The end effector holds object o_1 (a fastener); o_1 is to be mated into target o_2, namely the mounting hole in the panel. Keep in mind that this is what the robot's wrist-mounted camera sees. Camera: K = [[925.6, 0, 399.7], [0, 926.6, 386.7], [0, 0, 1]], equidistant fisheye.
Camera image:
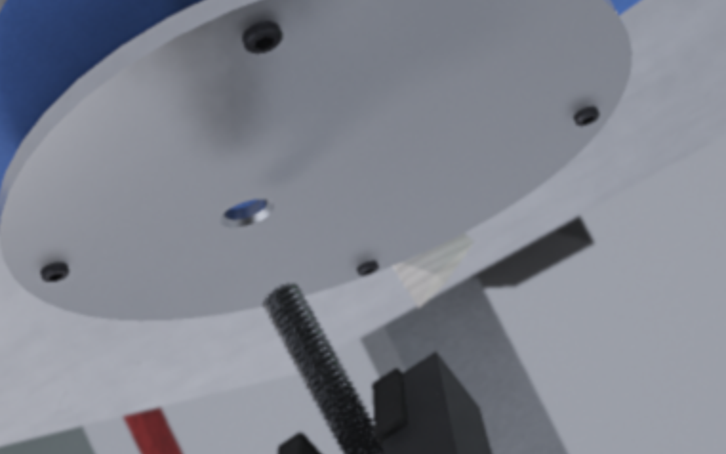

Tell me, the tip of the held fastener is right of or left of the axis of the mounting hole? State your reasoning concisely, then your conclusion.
Tip at (279, 294), mounting hole at (247, 213)
Gap along the axis ≈ 18.0 mm
Pushed straight in, it lands at (252, 210)
Its miss has a component of 5.9 px right
Scale that way ≈ 5.19 px/mm
Offset = 5.9 / 5.19 = 1.1 mm
Answer: Right
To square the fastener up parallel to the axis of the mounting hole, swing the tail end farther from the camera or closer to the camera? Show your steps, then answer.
If it were straight, the fastener would be seen about 71° from end-on
It's seen about 67° from end-on
Its tail end leans 71 - 67 = 4° closer to the camera, so its tip points farther from the camera
Answer: Farther
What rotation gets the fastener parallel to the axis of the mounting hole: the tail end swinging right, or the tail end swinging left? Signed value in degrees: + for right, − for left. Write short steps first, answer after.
Tip at (279, 294)
30 mm back along its center line: (355, 431)
If it were straight, that would be at (330, 445)
The difference has a component of 27.2 px right
At about 5.62 px/mm, that's 27.2 / 5.62 = 4.8 mm
Its tail end leans asin(4.8 / 30) = 9° that way, so its tip points left
Answer: -9
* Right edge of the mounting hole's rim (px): (269, 206)
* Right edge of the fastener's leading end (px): (298, 284)
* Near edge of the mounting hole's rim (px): (244, 204)
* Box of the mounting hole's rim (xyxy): [225, 201, 269, 224]
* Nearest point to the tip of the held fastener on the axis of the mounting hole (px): (274, 297)
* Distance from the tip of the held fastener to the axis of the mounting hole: 1.3 mm
